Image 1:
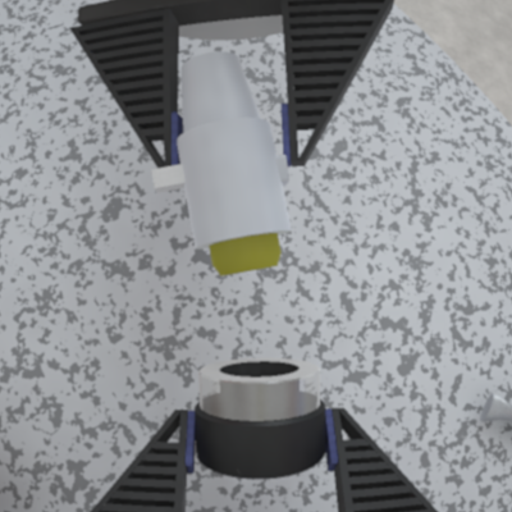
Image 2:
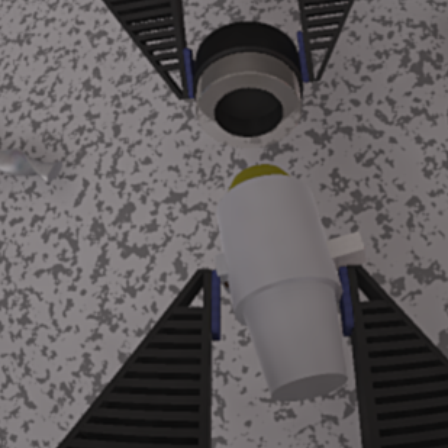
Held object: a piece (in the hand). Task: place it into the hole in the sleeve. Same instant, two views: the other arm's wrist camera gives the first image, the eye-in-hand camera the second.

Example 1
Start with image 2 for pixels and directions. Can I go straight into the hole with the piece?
Not yet. Tilt the piece's back end 9° left, pivoting on its tip. Shift the piece 2.3 mm left and 1.3 mm closer to the camera. Then slide it straight in.
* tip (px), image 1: (249, 271)
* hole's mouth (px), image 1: (259, 368)
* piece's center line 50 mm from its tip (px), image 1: (215, 89)
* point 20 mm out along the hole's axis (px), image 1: (257, 291)
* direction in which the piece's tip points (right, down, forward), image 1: [0.18, 0.98, -0.02]
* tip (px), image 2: (259, 182)
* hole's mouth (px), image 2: (248, 113)
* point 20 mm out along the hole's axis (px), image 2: (250, 164)
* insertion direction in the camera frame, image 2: [-0.02, -0.69, 0.73]
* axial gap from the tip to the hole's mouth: 25.3 mm
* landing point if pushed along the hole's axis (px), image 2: (256, 116)
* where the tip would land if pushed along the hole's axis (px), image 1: (251, 367)
